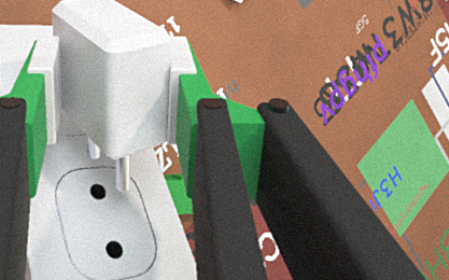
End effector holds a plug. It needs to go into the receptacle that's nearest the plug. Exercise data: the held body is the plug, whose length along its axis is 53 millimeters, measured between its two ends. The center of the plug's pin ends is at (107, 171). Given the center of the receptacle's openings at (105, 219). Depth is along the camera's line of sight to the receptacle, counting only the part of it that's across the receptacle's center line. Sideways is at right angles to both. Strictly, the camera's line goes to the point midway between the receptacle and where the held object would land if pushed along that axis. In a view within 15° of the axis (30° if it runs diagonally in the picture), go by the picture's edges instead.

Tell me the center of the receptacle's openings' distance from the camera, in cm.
18.5 cm

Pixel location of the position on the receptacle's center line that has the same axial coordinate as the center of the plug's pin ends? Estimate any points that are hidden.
(113, 209)

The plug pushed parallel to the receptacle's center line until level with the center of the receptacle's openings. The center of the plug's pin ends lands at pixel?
(100, 182)

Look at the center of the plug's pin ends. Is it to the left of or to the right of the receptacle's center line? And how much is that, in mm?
8.0 mm left

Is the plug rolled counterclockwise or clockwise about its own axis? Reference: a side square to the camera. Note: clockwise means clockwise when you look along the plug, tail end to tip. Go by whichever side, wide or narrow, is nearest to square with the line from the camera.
counterclockwise

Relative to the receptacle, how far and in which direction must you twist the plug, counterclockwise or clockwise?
Twist it 8° clockwise.

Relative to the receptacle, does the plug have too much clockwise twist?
No.

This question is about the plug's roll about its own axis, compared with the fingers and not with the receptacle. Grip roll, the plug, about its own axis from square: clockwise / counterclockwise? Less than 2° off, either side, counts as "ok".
counterclockwise

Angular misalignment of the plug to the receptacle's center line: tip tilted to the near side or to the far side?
near side

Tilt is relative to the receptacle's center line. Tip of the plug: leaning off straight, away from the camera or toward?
Toward

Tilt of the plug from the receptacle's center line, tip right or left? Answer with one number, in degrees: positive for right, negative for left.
27

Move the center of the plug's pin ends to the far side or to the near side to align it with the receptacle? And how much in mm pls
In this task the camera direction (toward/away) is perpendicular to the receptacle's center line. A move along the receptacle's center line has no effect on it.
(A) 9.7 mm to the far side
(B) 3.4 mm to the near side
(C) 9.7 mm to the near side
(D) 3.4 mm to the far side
C

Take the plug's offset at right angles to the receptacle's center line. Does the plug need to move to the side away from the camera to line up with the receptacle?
No
